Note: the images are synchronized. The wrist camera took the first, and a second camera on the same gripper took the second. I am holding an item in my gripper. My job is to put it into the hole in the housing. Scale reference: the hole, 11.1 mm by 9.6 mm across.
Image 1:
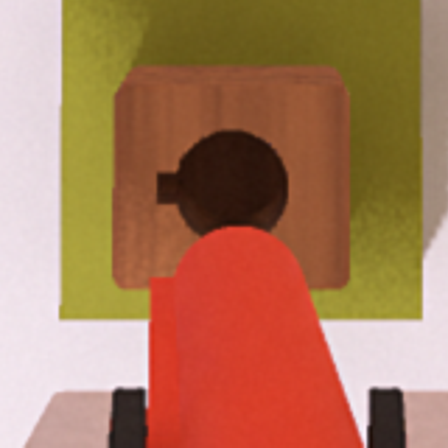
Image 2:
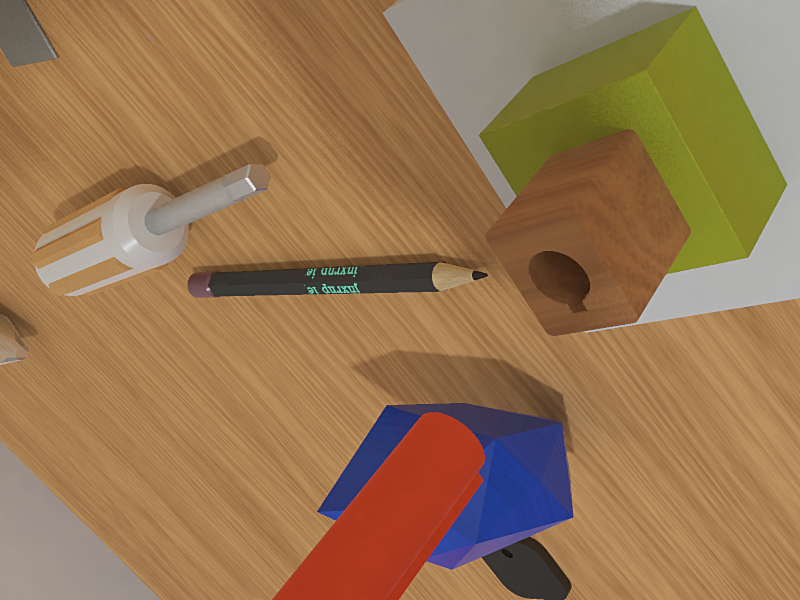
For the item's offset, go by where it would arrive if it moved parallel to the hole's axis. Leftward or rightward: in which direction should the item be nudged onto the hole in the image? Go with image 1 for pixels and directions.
Leftward

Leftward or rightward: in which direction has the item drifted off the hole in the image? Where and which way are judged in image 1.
Rightward

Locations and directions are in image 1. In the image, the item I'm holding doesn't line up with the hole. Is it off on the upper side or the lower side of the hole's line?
lower

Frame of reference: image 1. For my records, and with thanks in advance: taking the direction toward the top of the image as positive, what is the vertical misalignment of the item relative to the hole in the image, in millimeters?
-3.0 mm

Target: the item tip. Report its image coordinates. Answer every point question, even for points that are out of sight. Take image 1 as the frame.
(238, 294)

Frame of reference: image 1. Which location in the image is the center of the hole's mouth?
(231, 188)

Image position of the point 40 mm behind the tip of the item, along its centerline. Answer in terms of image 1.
(262, 419)

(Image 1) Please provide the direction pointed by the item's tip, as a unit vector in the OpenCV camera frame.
[-0.04, 0.09, 1.00]

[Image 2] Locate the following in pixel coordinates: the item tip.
(450, 442)

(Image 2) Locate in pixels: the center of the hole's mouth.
(558, 278)

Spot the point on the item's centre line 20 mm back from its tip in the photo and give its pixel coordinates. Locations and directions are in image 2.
(354, 566)

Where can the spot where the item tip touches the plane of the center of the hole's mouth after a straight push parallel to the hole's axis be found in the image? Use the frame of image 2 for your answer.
(572, 270)

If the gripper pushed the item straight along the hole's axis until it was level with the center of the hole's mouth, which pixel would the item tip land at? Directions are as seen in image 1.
(241, 225)
